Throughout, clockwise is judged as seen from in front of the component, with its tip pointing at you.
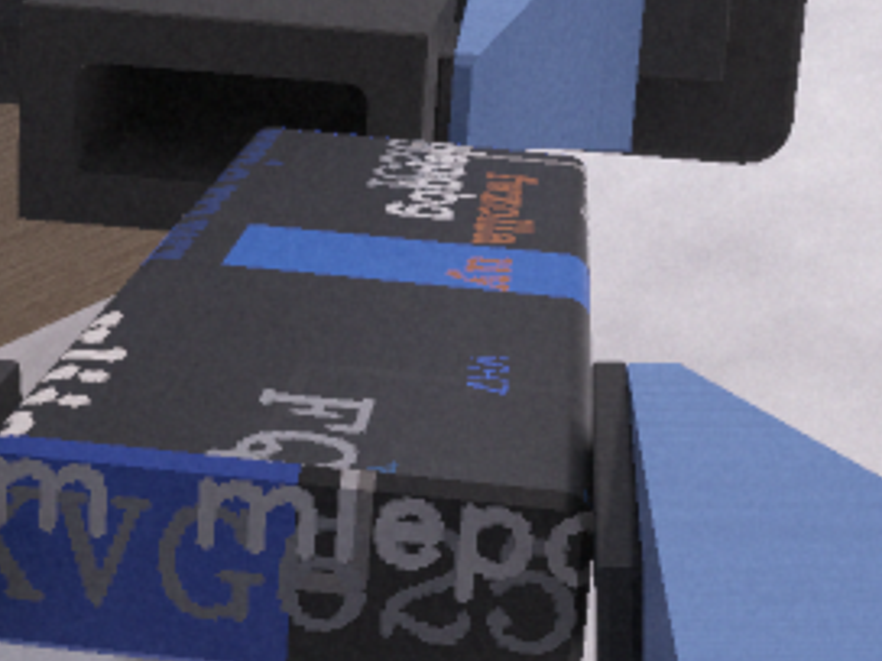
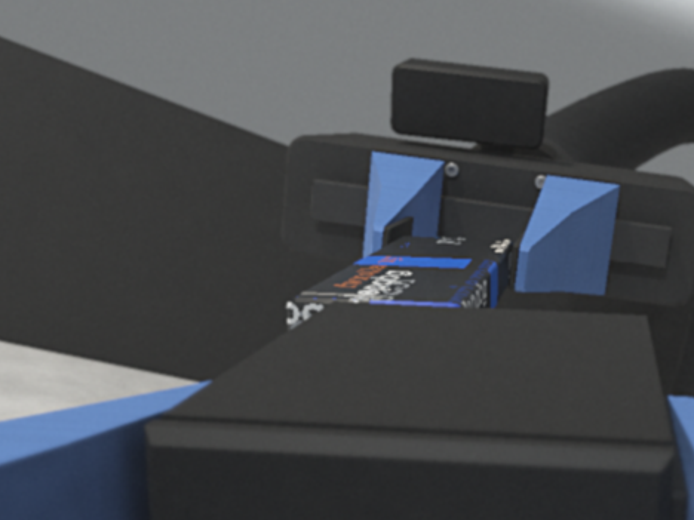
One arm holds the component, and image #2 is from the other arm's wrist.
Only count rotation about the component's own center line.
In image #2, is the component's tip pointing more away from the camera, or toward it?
Toward
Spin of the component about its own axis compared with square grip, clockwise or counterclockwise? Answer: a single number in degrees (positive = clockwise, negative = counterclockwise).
-6
